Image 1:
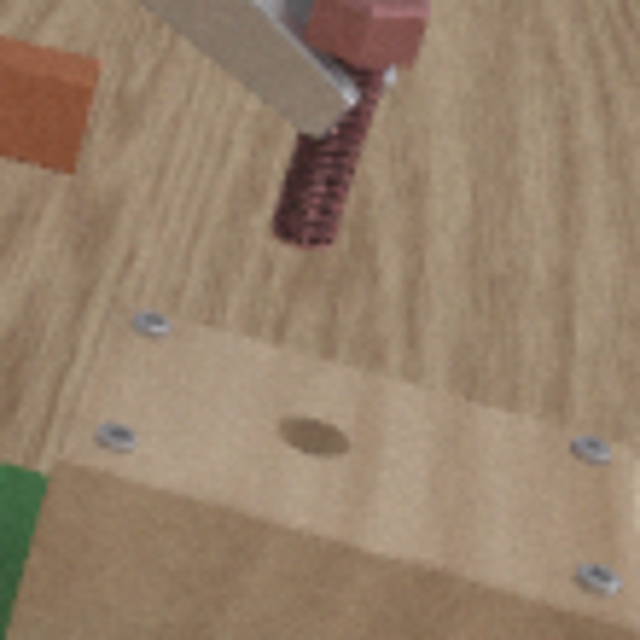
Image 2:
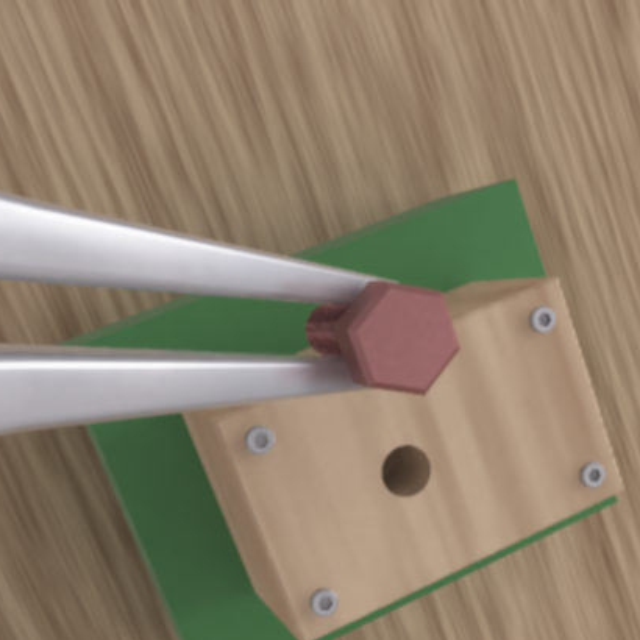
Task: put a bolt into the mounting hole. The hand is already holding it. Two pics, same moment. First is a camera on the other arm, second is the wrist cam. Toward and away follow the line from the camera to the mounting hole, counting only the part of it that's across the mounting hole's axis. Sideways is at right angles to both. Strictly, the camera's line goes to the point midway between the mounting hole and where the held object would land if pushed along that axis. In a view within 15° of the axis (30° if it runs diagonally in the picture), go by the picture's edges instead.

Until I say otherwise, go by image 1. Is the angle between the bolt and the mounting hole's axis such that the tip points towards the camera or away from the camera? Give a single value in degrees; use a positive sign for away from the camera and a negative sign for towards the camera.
1
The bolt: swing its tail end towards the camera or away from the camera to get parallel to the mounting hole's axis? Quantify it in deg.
1 degree away
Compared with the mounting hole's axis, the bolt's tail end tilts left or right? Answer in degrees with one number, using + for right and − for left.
0
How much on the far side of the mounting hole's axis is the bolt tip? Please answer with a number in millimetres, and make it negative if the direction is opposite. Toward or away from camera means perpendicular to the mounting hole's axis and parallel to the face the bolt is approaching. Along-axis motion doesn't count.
26.6
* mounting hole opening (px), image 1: (312, 436)
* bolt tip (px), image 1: (300, 236)
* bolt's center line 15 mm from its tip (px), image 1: (335, 123)
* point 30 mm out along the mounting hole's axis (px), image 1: (392, 196)
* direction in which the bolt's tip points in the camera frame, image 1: [-0.14, 0.86, 0.49]
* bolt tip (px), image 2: (330, 329)
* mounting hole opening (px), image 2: (406, 471)
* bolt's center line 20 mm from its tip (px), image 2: (374, 335)
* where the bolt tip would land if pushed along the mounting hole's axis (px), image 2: (310, 328)
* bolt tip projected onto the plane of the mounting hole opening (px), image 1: (275, 315)
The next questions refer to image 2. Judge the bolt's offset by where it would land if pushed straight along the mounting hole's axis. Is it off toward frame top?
Yes
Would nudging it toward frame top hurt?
Yes
